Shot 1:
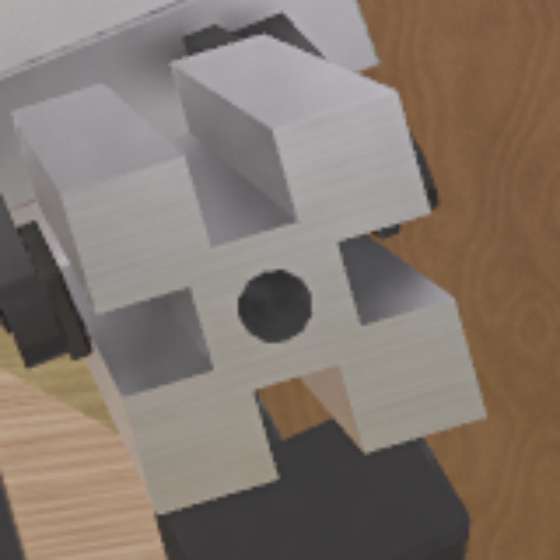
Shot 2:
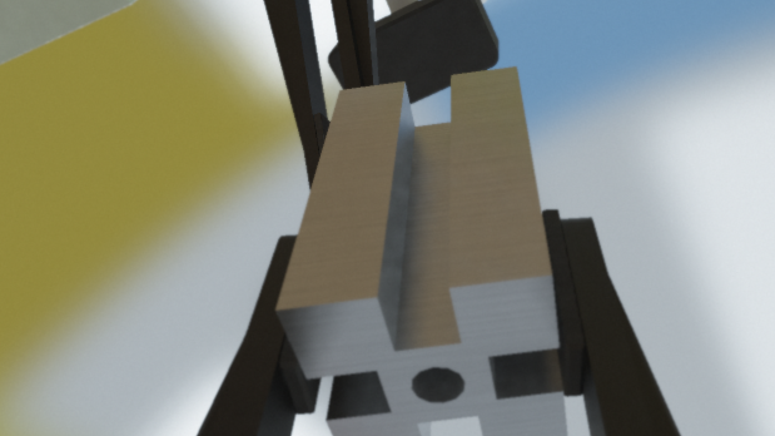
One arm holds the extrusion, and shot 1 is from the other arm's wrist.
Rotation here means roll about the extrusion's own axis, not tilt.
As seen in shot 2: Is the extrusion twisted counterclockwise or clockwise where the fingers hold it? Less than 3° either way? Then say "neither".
Counterclockwise
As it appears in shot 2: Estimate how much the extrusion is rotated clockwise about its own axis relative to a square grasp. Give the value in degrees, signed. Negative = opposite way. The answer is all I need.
-5
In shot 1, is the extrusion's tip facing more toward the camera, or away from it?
Toward
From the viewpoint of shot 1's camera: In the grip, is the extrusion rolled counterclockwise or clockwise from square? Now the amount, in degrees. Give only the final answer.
Clockwise, 5°
